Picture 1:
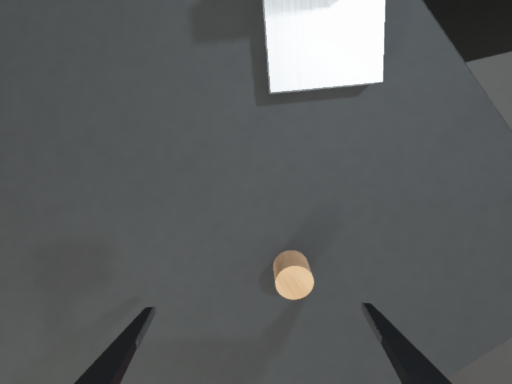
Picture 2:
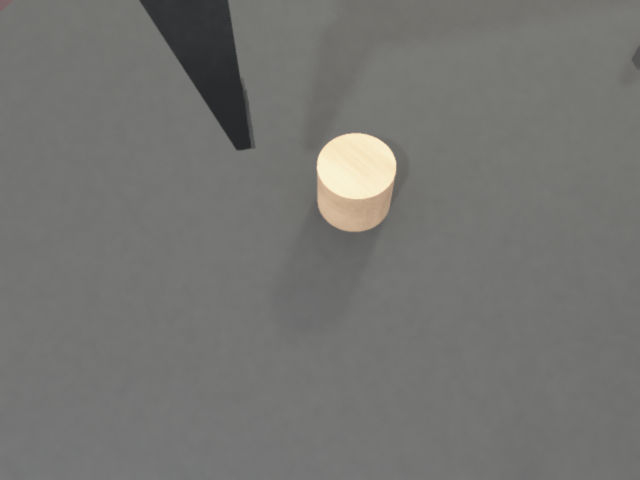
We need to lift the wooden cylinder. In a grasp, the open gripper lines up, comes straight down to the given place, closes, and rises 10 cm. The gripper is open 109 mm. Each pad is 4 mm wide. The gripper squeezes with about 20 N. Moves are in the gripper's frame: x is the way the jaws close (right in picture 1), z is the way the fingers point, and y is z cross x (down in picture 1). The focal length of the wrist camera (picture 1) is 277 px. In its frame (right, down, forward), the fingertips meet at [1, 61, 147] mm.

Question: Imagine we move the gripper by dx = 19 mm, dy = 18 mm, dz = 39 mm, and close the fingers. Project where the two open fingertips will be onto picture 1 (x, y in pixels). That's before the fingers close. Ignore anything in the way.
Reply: [206, 292] and [365, 289]

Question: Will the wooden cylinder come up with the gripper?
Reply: No

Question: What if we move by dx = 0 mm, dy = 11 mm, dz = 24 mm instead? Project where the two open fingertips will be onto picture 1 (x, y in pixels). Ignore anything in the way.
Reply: [170, 297] and [345, 294]

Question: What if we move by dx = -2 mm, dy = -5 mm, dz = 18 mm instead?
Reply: [160, 281] and [346, 278]

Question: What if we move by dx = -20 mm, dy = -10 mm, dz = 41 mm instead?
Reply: [145, 255] and [309, 251]

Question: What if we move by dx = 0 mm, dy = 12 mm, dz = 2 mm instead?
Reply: [159, 326] and [357, 322]
